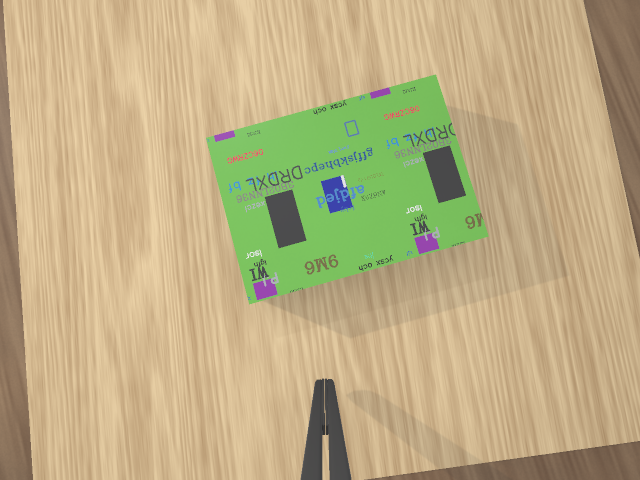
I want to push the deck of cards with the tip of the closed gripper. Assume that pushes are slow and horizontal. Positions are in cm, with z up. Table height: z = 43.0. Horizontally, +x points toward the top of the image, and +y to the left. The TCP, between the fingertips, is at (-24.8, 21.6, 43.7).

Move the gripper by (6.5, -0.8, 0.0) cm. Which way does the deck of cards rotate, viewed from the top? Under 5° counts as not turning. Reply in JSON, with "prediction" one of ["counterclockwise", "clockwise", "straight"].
{"prediction": "straight"}

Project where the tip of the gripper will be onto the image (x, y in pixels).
(342, 222)

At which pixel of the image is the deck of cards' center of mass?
(343, 191)

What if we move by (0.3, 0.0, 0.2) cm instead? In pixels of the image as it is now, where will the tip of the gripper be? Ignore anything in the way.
(324, 375)

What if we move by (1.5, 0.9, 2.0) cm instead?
(298, 359)

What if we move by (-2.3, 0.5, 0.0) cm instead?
(313, 443)
